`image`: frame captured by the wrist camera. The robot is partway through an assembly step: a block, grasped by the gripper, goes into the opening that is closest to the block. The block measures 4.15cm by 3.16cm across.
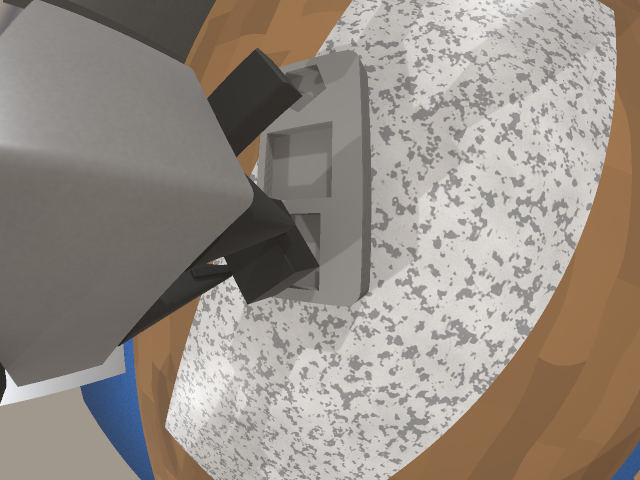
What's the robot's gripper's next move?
Roll the block 34° clockwise, as seen from its back end. Move the block 1.9 mm toward the bottom of the picture and 4.5 mm nearer to the camera. Then push it straight in.
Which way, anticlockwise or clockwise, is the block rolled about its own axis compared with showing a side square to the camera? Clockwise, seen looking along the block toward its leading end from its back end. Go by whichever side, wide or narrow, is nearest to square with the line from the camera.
Anticlockwise
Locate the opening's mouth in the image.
(293, 251)
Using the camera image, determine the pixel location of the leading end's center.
(278, 248)
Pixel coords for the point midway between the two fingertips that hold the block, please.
(258, 250)
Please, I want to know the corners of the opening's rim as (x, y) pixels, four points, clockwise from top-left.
(270, 214), (320, 212), (319, 291), (269, 285)
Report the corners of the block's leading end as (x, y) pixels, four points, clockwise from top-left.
(244, 232), (281, 200), (320, 266), (276, 294)
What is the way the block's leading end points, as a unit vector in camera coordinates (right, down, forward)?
[0.41, -0.01, 0.91]
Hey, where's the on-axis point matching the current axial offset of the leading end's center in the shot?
(286, 251)
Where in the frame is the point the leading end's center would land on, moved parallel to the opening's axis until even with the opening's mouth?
(286, 248)
